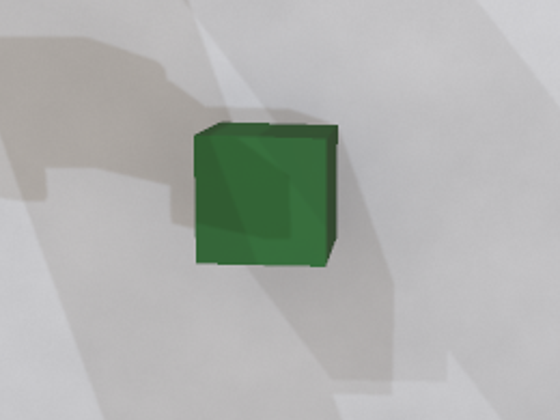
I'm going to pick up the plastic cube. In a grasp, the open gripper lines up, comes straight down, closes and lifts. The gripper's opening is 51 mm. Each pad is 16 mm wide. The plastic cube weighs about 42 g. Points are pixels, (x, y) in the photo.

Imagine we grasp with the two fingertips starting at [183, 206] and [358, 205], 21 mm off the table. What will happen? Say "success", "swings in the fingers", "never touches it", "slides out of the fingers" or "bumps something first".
success
